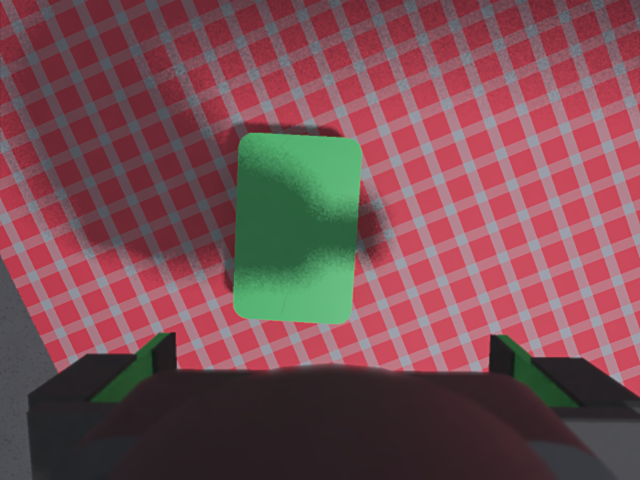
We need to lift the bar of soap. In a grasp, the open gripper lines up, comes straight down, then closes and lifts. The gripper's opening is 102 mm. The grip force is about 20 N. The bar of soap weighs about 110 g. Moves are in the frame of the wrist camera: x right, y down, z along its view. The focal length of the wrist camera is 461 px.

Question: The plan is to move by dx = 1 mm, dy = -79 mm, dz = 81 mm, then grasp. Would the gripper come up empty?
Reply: No

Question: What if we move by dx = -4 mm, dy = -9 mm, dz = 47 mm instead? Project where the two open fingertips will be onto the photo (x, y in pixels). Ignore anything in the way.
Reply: (201, 310) and (439, 312)

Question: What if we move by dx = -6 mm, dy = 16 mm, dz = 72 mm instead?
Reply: (210, 353) and (420, 354)

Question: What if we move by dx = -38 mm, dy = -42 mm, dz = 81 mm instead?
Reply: (150, 235) and (352, 235)

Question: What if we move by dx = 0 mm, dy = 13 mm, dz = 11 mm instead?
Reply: (186, 386) and (477, 389)

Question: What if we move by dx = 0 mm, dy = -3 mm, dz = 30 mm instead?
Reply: (201, 331) and (460, 333)

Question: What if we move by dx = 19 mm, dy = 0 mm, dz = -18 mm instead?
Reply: (223, 374) and (577, 377)

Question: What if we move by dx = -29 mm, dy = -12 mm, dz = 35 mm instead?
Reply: (132, 305) and (384, 307)

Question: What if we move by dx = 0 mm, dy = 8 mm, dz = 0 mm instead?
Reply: (177, 383) and (488, 386)
